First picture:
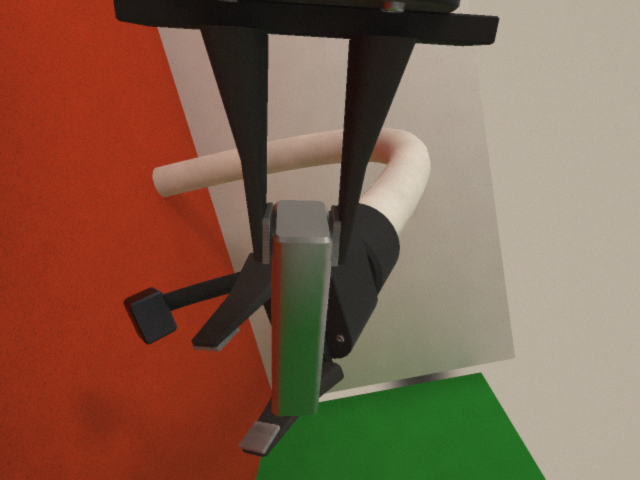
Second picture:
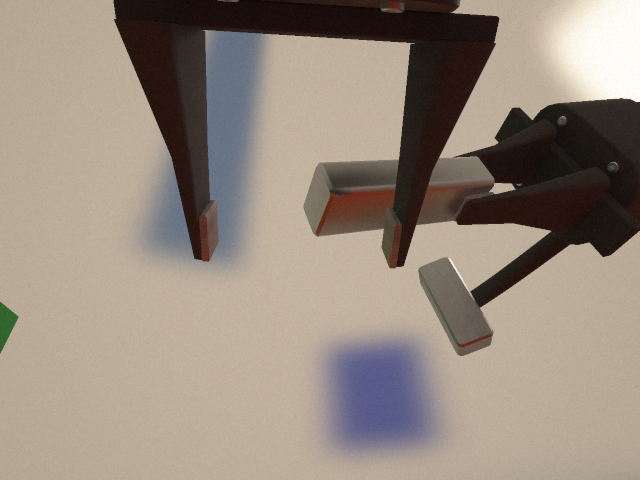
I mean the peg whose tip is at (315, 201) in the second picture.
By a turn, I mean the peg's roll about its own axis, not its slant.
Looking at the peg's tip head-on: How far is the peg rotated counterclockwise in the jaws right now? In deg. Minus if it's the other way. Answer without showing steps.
-3
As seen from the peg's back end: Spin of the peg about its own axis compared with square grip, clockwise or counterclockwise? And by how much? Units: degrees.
3° counterclockwise
